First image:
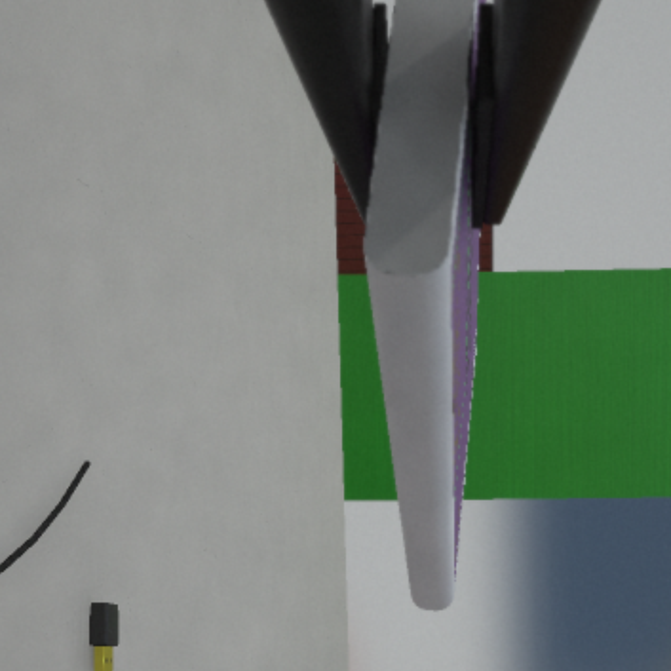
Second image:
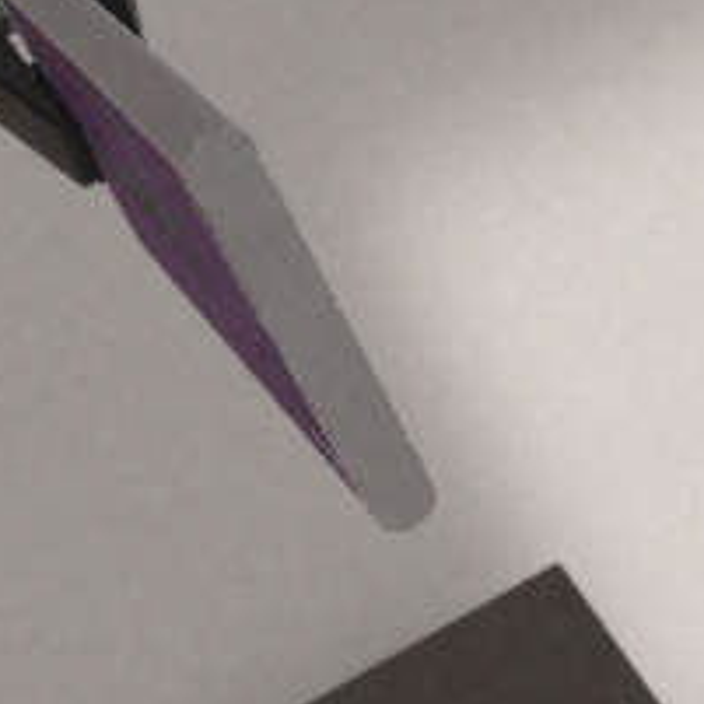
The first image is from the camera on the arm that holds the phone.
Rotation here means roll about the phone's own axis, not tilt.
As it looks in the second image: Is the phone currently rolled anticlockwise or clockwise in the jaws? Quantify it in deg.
5 degrees anticlockwise
